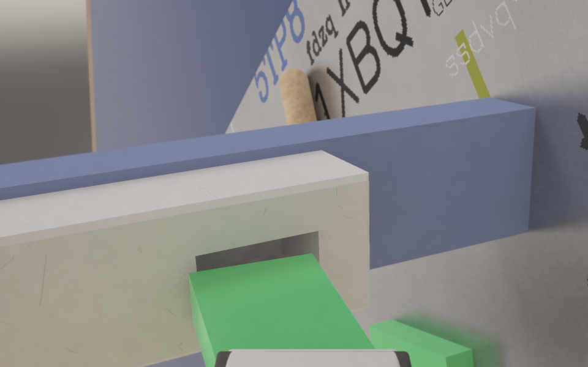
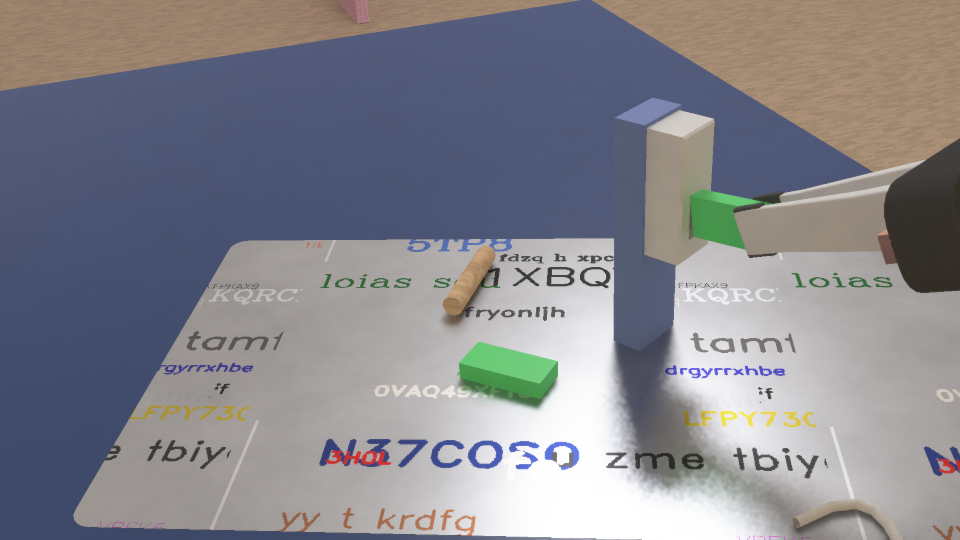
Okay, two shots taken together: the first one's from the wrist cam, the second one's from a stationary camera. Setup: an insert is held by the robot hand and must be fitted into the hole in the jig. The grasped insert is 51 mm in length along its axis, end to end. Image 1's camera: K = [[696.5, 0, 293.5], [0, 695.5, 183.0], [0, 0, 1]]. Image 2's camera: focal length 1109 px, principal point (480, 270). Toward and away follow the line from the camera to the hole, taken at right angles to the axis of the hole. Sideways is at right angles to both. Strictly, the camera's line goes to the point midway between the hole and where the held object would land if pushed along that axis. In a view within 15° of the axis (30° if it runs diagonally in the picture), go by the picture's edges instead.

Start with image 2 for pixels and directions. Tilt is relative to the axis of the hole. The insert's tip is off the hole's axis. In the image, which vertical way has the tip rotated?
Down

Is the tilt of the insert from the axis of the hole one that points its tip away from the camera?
Yes

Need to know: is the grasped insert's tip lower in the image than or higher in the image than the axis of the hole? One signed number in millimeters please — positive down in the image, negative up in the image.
-1.5

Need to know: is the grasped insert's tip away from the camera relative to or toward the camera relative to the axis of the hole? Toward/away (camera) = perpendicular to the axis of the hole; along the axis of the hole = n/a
Toward

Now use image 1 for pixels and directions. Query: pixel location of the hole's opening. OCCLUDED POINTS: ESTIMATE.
(260, 271)

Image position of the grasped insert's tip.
(252, 286)

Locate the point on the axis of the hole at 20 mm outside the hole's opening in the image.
(304, 314)

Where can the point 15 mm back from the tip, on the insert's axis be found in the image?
(273, 331)

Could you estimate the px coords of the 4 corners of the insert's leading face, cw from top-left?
(188, 273), (312, 253), (312, 299), (192, 320)

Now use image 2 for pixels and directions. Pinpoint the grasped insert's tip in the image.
(697, 213)

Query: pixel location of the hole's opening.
(695, 215)

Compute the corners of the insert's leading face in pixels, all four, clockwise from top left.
(689, 196), (702, 189), (705, 229), (693, 236)

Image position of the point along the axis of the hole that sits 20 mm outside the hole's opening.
(728, 225)

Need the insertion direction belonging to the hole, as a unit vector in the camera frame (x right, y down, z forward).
[-0.74, -0.30, 0.60]

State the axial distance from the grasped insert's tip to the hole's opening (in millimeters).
2.4 mm

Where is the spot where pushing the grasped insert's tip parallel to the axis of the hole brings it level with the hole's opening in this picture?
(694, 212)

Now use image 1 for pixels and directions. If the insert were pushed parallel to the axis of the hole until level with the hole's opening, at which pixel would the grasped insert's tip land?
(248, 282)
